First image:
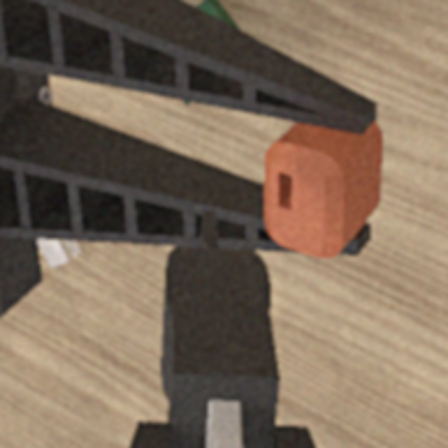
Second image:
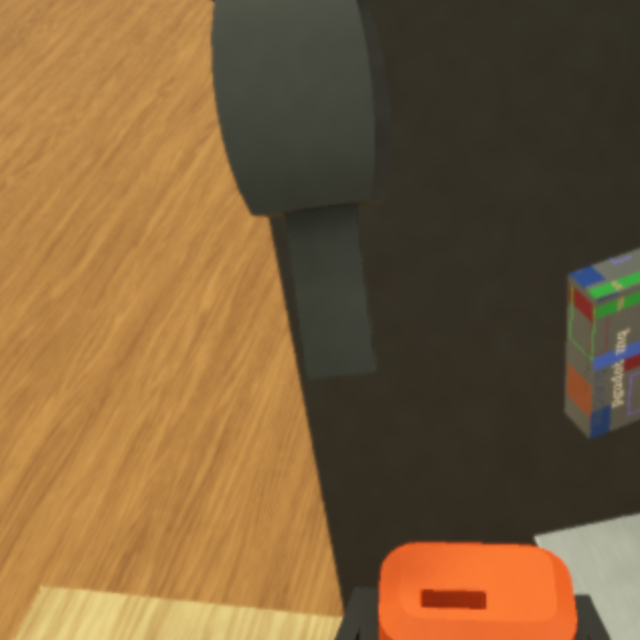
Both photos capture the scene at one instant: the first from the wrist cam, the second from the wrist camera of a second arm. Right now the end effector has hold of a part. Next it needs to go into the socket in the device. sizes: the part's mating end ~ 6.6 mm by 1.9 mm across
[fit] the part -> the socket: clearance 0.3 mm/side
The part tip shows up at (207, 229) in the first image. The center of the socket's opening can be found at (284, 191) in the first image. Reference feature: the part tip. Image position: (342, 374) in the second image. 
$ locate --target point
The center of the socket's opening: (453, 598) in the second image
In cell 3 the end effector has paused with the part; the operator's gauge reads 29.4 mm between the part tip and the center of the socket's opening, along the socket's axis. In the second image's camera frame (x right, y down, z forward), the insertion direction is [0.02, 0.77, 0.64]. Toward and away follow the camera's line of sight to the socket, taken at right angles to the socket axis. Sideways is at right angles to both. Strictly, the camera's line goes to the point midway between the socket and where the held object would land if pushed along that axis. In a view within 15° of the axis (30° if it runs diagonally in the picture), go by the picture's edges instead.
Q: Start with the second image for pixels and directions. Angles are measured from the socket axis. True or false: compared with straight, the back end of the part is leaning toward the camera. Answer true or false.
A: false
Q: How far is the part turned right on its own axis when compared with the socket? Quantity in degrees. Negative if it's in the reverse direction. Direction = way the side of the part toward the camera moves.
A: -3
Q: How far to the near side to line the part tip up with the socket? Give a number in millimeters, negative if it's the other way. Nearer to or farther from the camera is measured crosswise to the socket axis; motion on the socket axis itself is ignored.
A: +3
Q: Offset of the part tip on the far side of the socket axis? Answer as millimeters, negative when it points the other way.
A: +3
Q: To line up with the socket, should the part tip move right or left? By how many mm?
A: 12 mm right
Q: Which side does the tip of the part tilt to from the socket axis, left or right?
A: Right
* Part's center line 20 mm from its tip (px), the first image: (212, 300)
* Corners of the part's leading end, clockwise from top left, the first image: (202, 209), (215, 209), (213, 249), (200, 249)
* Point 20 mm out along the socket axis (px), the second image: (461, 470)
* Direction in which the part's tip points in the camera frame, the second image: [0.13, 0.99, 0.10]
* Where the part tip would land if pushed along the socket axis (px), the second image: (350, 572)
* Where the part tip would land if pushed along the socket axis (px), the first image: (301, 138)
